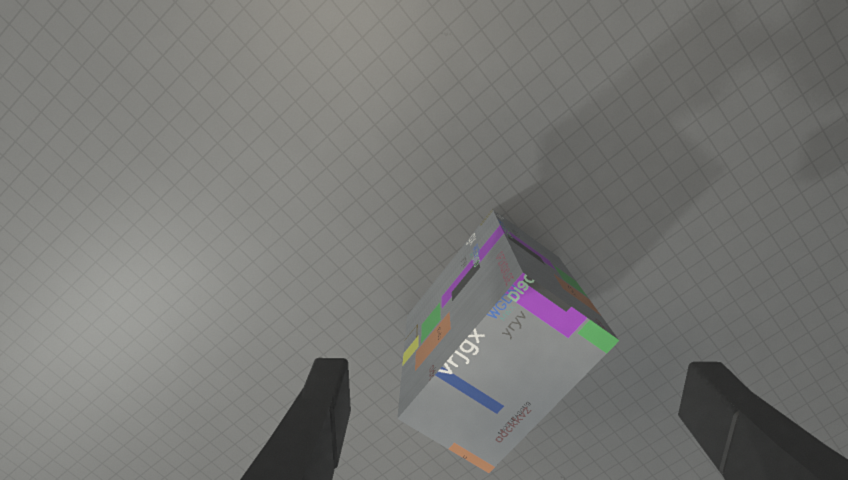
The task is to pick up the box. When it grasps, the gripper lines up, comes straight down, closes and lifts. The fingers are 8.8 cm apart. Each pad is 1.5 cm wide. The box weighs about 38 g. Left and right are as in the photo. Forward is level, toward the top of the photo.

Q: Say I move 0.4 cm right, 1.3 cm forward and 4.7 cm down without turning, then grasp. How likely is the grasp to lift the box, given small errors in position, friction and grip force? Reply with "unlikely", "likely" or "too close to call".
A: too close to call

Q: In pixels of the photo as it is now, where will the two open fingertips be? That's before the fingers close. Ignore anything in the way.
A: [381, 273] and [633, 275]
